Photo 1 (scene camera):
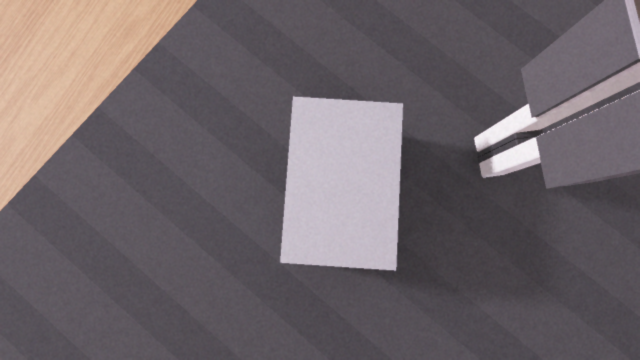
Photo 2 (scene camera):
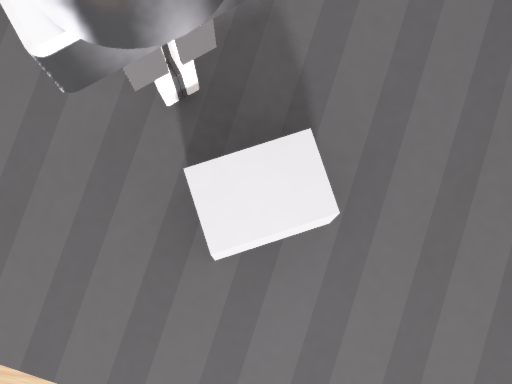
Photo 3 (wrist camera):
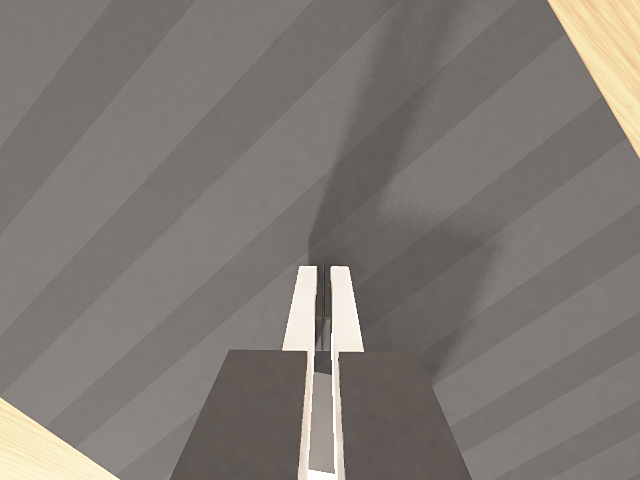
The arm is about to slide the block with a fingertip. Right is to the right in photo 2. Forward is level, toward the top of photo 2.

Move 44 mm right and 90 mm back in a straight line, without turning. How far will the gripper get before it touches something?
About 42 mm
